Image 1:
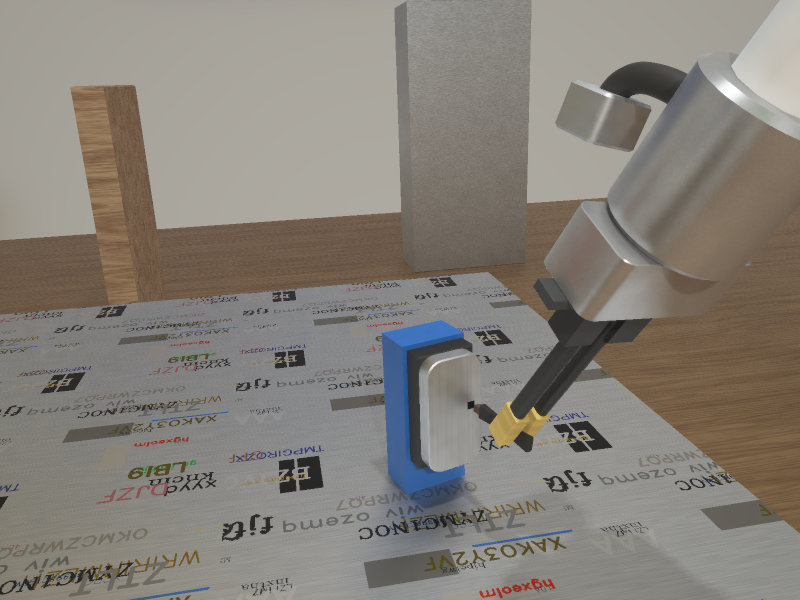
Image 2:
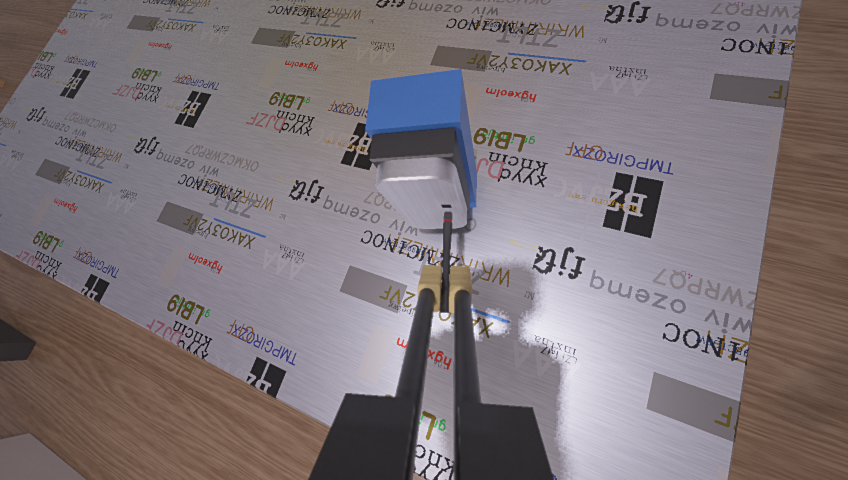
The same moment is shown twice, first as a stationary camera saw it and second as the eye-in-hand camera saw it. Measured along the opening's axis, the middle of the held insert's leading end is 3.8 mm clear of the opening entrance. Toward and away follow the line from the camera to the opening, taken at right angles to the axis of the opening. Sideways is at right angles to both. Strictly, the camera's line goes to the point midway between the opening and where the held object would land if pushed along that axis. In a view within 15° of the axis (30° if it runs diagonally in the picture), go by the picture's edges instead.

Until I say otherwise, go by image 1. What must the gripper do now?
Turn the held insert 9° counterclockwise, as seen from its tail end. Move the held insert 0.9 mm down in the image and 0.7 mm toward the camera. Then guide it straight in.
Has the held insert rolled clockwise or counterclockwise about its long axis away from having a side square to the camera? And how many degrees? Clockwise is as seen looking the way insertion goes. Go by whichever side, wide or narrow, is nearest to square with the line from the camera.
Can't tell exactly from this view: somewhere between 7° counterclockwise and 49° counterclockwise. A closer look or another angle would help.
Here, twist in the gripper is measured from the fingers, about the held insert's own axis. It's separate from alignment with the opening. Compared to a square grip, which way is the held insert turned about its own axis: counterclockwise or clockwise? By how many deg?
Can't tell exactly from this view: probably between 6° clockwise and 27° counterclockwise. A closer look or another angle would help.
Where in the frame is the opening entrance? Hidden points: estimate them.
[470, 405]
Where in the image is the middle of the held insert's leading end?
[475, 406]
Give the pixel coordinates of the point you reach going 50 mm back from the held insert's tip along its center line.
[526, 442]
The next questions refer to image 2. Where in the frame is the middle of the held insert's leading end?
[448, 212]
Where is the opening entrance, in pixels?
[446, 206]
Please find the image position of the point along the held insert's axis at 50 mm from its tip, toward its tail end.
[444, 307]
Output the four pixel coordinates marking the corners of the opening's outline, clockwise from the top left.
[440, 204], [450, 204], [451, 207], [442, 208]
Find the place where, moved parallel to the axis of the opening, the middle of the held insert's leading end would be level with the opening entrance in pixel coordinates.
[448, 206]
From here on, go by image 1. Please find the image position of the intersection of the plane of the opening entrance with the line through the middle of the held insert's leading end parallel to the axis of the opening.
[472, 404]
